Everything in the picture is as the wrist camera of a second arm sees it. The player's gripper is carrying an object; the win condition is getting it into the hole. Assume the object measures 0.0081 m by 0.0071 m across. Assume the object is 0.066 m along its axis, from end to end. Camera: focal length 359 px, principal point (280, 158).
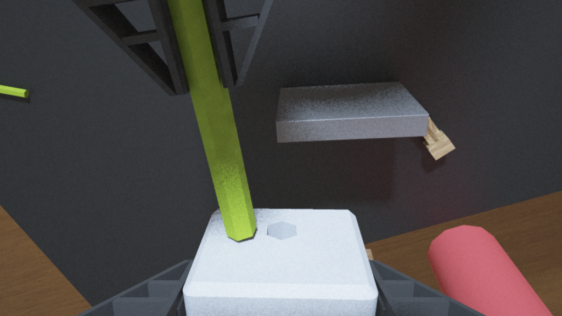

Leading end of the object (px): (242, 231)
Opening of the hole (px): (281, 230)
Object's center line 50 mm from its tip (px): (196, 34)
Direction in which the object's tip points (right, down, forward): [0.14, 0.89, 0.43]
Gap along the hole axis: 0.1 cm
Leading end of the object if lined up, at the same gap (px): (281, 225)
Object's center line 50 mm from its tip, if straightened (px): (231, 30)
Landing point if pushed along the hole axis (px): (242, 236)

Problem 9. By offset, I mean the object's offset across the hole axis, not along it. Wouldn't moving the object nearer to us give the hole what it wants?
No

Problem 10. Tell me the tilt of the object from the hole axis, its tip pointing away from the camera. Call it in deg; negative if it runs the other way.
2

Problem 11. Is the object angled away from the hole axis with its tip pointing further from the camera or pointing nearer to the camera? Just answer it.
Further

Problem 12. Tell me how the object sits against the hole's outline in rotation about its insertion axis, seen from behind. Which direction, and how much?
Clockwise, 9 degrees

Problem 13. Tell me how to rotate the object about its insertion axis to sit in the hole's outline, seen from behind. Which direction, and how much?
Counterclockwise, 9 degrees

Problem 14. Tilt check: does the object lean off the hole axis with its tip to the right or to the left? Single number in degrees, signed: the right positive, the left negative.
8

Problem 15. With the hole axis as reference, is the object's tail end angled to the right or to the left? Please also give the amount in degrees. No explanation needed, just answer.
Left, 8 degrees

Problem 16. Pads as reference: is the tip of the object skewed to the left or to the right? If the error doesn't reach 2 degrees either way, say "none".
none
